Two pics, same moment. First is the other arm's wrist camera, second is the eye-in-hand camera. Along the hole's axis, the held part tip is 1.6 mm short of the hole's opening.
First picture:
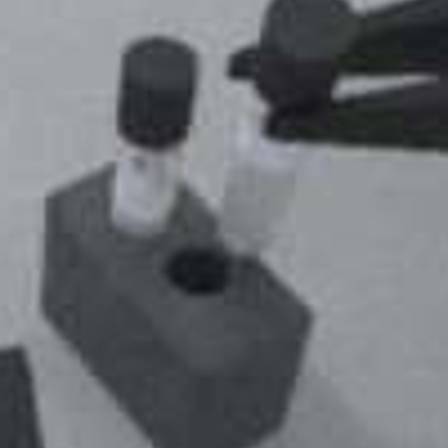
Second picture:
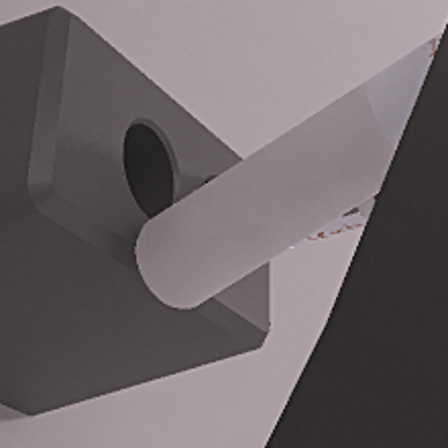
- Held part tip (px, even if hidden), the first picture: (245, 231)
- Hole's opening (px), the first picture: (198, 269)
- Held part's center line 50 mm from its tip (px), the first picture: (291, 84)
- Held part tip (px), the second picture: (167, 266)
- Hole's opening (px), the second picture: (152, 169)
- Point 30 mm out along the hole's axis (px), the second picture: (383, 94)
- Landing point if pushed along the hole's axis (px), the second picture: (154, 270)
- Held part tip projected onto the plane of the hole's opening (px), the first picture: (244, 237)
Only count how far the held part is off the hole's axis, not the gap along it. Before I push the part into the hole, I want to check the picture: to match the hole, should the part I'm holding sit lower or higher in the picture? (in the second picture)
higher
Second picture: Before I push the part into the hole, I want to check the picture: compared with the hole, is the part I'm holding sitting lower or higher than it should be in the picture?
lower
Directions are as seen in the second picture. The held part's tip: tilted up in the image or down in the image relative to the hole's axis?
Down
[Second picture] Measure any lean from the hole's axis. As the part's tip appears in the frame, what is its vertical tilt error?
Tip tilted down
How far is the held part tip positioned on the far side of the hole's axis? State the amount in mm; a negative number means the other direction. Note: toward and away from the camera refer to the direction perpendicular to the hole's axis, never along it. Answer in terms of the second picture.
-4.9
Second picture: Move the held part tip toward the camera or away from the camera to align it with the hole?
Away
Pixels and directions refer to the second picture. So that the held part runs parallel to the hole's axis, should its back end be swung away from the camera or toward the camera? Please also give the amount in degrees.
Away, 5°
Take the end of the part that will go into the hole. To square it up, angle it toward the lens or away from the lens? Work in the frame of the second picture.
Toward the lens
